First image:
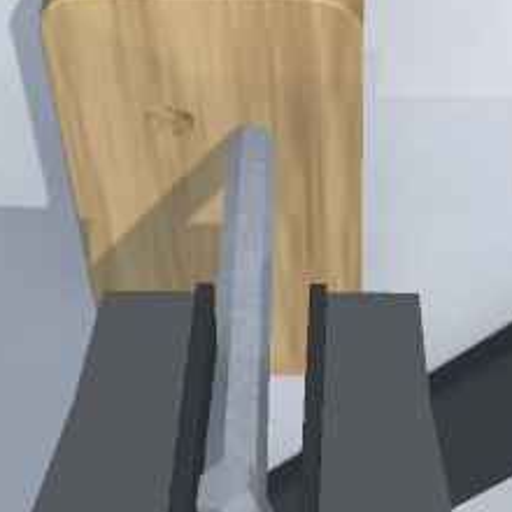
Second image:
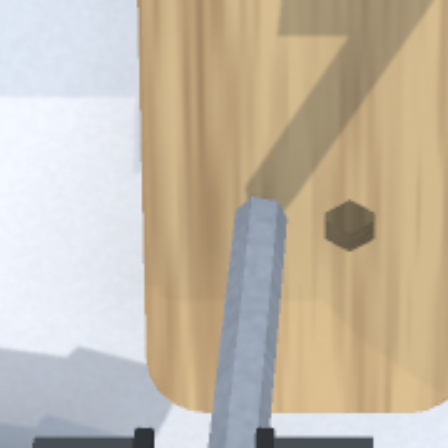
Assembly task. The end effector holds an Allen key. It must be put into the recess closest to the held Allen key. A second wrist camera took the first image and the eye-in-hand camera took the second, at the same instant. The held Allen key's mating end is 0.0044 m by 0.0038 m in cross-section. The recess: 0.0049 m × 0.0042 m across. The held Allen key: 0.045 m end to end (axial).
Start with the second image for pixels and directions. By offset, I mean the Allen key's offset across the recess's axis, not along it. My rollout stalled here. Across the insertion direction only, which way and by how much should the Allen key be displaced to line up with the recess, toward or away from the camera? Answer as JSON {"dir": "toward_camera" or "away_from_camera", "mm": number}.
{"dir": "away_from_camera", "mm": 1.5}
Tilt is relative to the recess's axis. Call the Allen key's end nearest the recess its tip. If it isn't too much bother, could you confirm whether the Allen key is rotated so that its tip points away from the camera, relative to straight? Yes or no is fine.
No
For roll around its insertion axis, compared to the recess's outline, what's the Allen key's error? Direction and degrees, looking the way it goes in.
Counterclockwise 19°
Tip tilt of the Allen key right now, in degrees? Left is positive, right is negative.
-2°
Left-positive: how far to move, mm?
-7.5 mm
